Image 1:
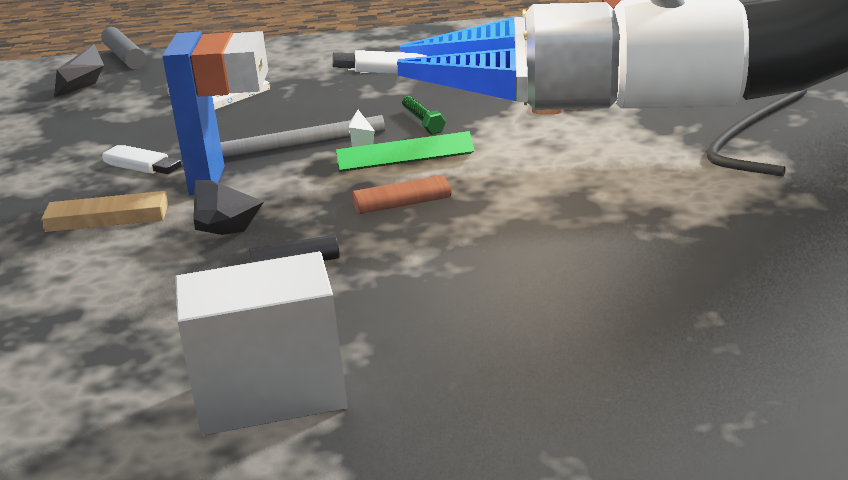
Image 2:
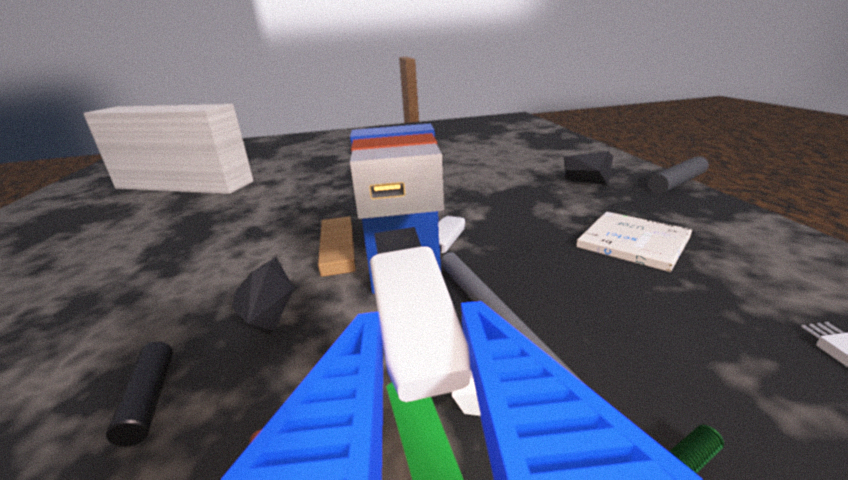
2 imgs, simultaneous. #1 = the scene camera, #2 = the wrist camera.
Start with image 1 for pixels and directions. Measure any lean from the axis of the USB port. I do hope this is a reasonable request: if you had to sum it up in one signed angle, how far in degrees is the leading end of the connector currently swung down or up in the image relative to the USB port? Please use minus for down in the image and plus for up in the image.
+7°
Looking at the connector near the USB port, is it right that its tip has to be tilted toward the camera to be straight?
No
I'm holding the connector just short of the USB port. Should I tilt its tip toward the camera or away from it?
Away from the camera.
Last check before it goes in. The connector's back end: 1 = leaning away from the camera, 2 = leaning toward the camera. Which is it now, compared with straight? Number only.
1
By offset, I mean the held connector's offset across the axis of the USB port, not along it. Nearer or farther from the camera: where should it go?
nearer
